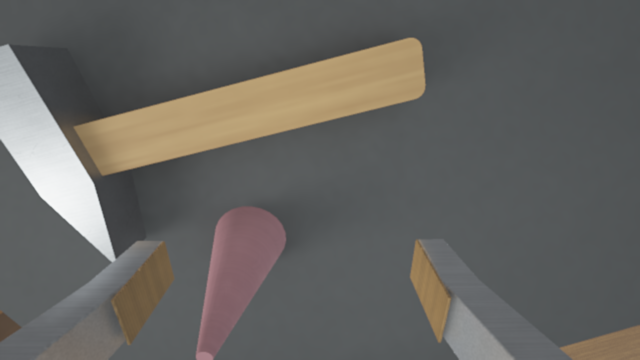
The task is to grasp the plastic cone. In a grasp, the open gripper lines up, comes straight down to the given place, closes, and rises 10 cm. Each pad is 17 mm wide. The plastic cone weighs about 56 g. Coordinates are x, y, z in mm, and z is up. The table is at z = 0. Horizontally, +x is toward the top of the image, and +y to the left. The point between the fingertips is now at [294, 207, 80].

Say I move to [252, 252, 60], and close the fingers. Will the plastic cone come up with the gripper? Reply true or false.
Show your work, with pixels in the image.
Open fingertips: [116, 303] and [299, 302]
Their height above the table: 60 mm
Way in: clear.
The fingers overlap it by 26 mm from their tips.
Width at the pads: 18 mm
Once gripped, the pads press on it about 15° from head-on.
Weight: about 56 g
Center of mass: [241, 260], 1 mm horizontally from the middle of where it's gripped
The pads can hold that.
Answer: true
